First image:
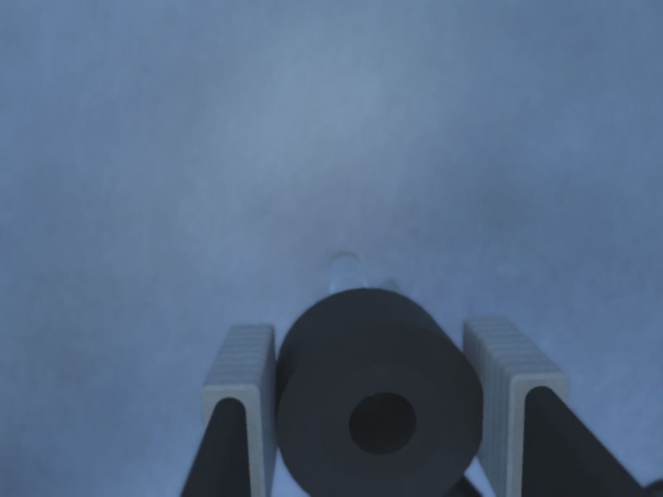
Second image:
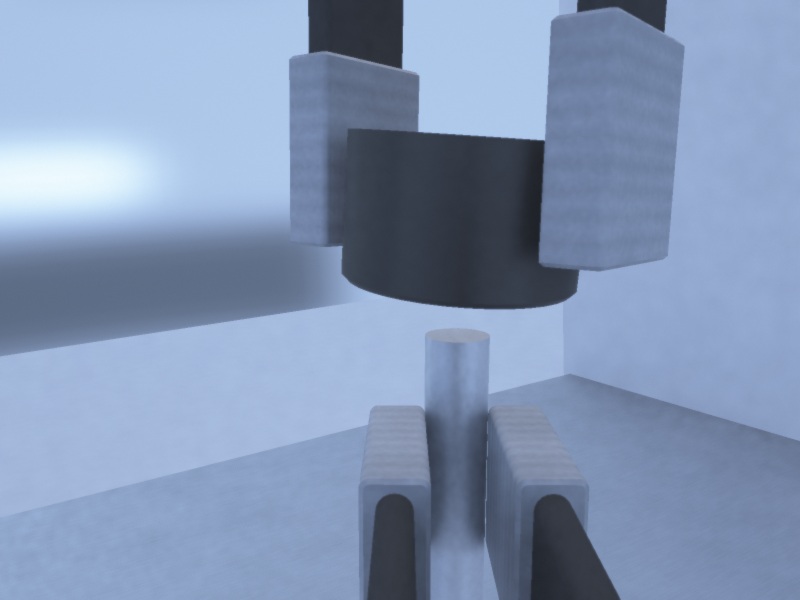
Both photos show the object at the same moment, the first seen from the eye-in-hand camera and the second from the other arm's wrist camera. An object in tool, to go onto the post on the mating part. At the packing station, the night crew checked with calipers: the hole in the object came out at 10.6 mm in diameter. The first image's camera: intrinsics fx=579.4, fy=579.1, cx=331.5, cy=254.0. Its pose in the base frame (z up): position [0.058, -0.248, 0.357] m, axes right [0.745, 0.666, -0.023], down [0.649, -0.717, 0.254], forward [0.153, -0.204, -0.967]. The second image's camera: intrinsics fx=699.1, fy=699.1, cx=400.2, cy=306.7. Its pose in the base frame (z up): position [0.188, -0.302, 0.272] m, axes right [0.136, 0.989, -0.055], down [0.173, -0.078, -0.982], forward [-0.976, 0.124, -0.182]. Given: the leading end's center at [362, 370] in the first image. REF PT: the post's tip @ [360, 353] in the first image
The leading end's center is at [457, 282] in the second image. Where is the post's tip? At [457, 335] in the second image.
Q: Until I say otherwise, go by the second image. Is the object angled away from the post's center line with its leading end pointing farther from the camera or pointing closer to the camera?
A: Farther
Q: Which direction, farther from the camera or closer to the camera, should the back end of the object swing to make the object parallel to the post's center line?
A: Farther
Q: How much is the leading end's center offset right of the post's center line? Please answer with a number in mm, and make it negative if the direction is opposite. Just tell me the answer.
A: 0
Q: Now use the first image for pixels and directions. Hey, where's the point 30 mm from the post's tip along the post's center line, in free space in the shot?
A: [373, 431]
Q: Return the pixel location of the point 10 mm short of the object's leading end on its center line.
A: [371, 394]
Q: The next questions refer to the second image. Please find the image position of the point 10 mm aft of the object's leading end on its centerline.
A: [463, 211]
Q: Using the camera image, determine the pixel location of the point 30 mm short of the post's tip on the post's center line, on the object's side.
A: [461, 118]
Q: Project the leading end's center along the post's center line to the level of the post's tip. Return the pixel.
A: [456, 335]
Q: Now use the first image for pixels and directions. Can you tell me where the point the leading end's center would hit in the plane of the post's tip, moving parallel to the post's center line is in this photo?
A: [360, 354]
